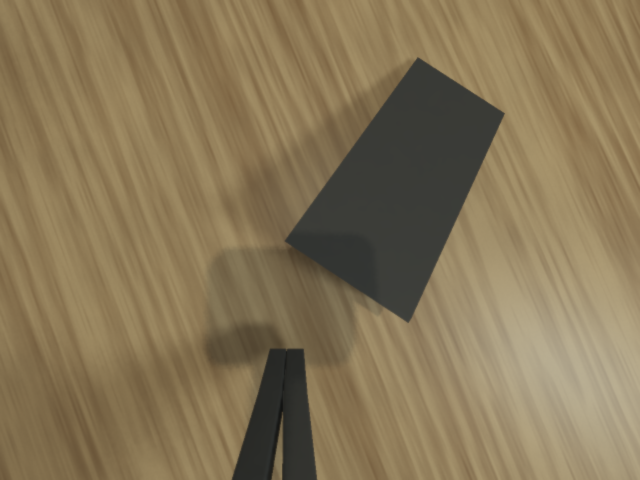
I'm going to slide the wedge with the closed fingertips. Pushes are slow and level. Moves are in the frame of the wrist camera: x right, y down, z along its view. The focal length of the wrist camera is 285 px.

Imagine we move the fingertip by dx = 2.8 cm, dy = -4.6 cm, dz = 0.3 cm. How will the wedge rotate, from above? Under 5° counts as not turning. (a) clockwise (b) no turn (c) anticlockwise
b
